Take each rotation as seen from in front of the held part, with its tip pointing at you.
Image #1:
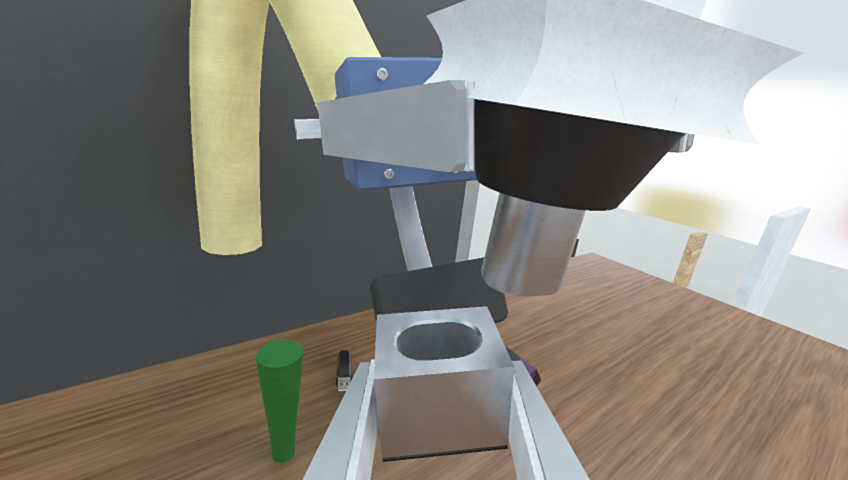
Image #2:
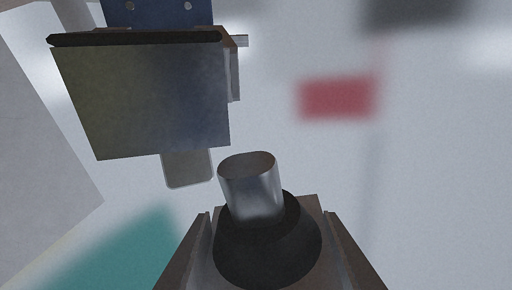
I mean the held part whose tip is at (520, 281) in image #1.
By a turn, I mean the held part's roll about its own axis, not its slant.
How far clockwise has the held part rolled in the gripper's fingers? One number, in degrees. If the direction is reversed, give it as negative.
-0.2
